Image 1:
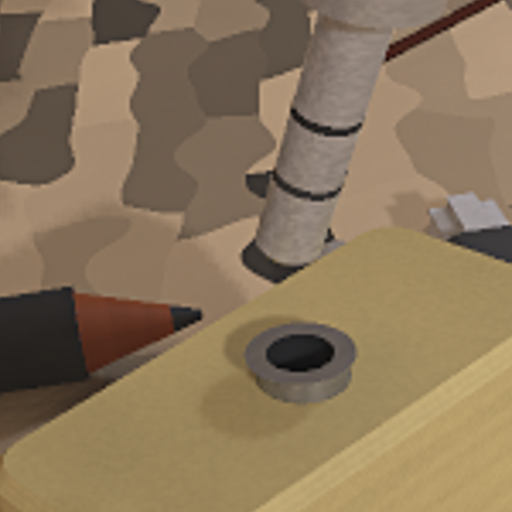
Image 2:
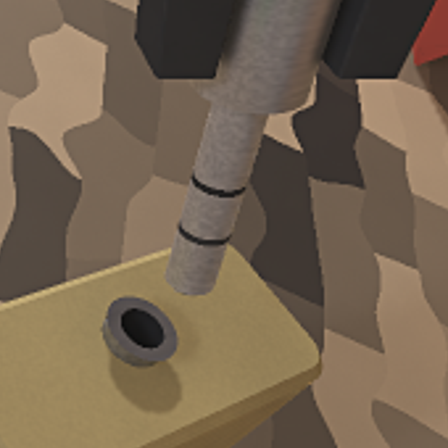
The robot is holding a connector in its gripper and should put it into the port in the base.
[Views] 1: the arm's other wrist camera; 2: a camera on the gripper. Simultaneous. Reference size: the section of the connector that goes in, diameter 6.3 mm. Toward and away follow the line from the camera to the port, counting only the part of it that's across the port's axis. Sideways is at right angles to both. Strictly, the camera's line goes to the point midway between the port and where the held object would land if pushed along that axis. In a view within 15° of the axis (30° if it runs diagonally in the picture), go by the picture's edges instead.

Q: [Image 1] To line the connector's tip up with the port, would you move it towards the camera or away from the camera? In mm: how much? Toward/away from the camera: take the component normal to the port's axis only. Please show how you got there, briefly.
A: Image 1: tip at (285, 250), port at (299, 353)
Image 2: tip at (188, 285), port at (142, 328)
Let g be the gap along the axis, d the offset away from image 1's camera, and s the offset to the right in image 1
s ≈ -0.1 mm
In image 1 it looks 10.2 mm out along the axis: 0.81 g + 0.58 d = 10.2
In image 2 it looks 8.2 mm out along the axis: 0.73 g - 0.6 d - 0.33 s = 8.2
Solving: g = 11.9 mm, d = 0.9 mm
Answer: towards, 0.9 mm

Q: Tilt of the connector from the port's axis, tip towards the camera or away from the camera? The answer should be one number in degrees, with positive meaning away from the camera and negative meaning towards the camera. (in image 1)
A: 9

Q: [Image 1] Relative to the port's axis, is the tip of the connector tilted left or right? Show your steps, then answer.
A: Tip at (285, 250)
20 mm back along its center line: (335, 85)
If it were straight, that would be at (261, 69)
The difference has a component of 71.1 px right
At about 11.58 px/mm, that's 71.1 / 11.58 = 6.1 mm
Its upper end leans asin(6.1 / 20) = 18° that way, so its tip points left
Answer: left
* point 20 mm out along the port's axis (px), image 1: (277, 184)
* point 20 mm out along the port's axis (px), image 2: (222, 243)
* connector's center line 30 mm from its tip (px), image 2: (247, 84)
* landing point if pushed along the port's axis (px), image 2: (142, 333)
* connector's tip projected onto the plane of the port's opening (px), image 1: (298, 347)

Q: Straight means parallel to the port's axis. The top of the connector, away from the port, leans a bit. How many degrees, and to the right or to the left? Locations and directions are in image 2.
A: 20° to the left
